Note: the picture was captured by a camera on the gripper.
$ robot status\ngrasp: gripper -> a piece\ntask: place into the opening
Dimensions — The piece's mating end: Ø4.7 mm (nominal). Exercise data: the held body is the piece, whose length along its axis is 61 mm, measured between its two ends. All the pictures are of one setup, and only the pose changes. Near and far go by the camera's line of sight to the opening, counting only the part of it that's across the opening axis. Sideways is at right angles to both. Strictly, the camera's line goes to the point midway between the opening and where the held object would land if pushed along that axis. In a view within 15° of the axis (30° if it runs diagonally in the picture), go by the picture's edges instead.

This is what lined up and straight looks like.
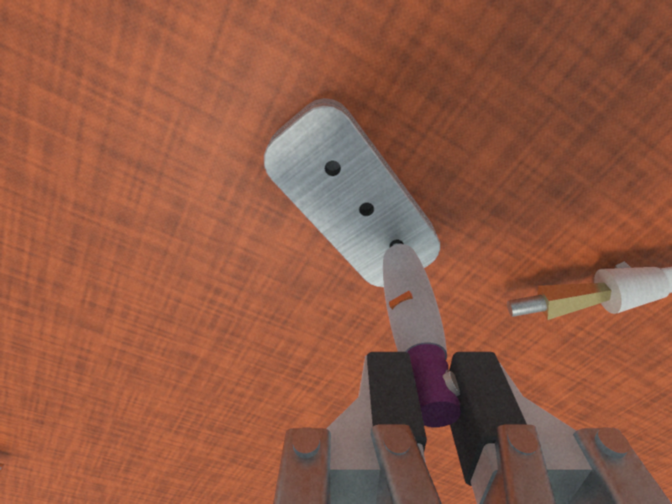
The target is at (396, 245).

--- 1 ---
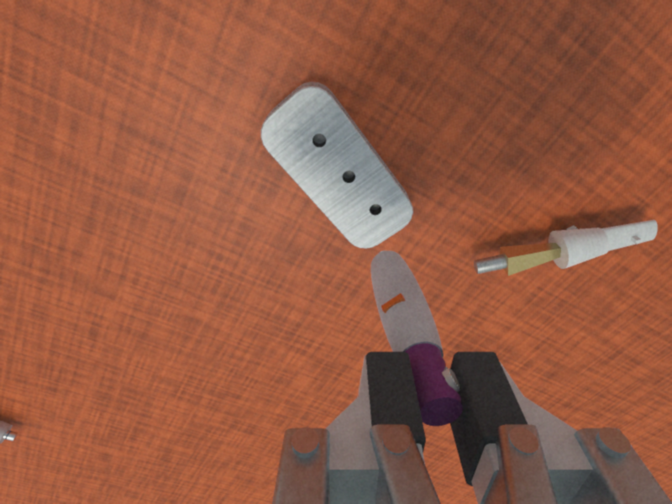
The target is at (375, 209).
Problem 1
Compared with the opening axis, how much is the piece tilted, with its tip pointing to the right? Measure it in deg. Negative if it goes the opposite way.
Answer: -4

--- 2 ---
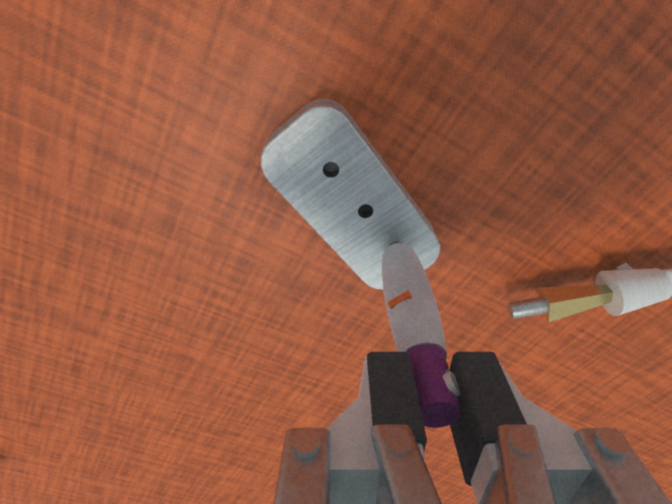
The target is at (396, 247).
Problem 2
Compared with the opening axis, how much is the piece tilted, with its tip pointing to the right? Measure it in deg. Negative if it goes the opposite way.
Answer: 0

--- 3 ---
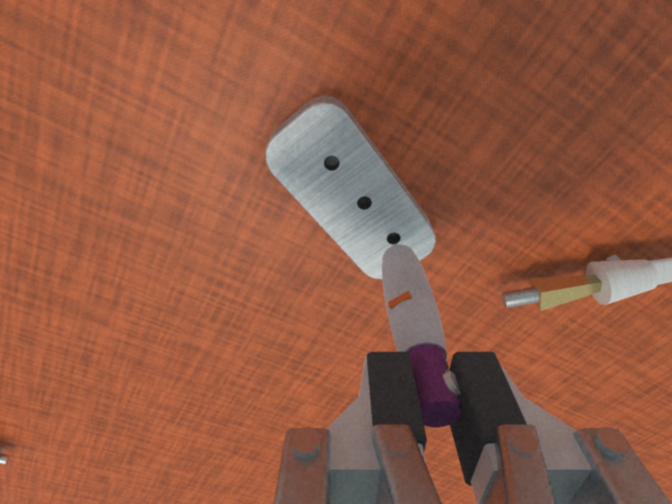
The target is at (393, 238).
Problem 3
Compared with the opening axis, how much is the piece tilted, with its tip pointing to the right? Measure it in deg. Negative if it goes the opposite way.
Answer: 0

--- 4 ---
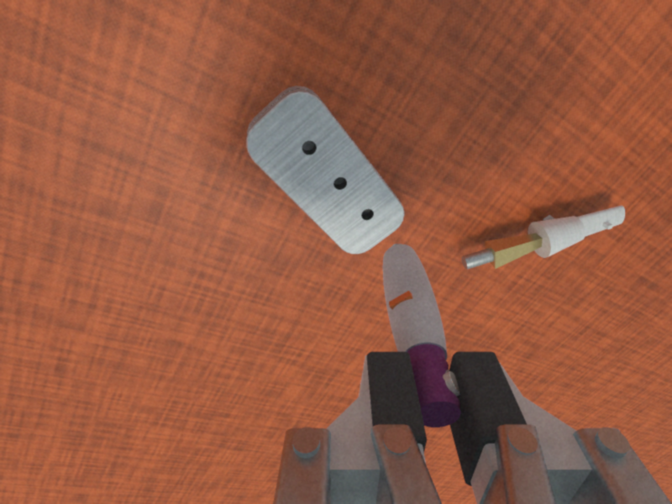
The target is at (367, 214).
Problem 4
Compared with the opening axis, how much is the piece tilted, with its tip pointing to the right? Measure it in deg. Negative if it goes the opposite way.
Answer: +9

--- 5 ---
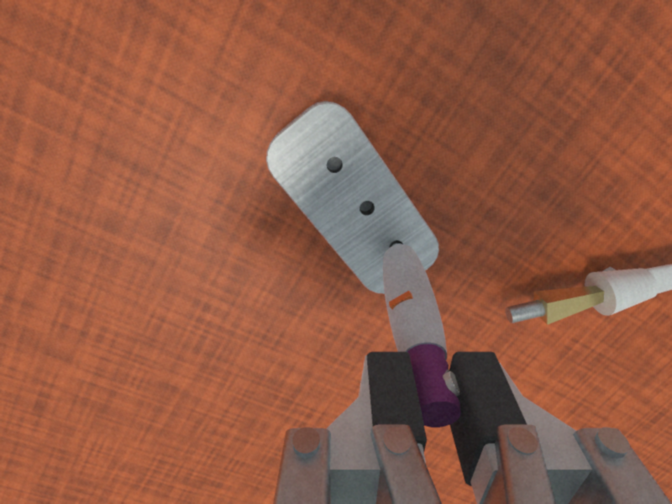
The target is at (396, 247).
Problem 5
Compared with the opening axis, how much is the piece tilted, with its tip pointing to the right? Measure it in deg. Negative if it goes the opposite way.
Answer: +9

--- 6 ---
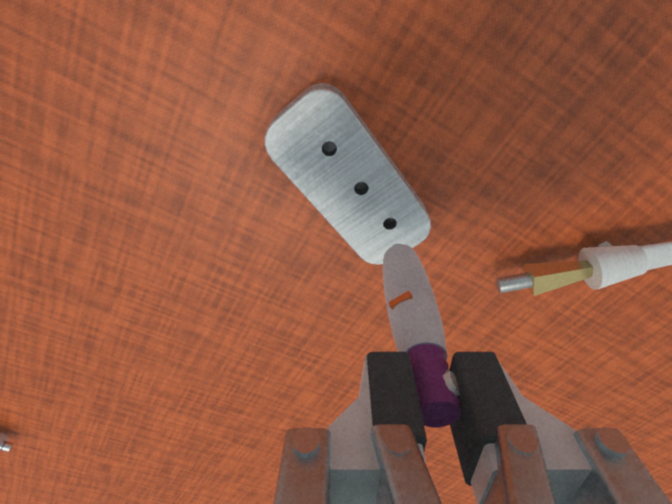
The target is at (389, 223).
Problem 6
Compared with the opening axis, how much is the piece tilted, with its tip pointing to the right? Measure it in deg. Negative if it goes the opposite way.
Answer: 0

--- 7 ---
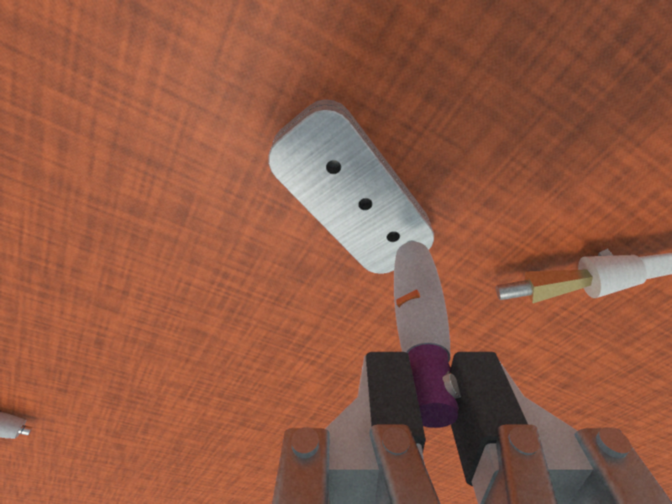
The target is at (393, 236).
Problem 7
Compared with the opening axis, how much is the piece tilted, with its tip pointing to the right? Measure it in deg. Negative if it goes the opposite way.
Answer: +4
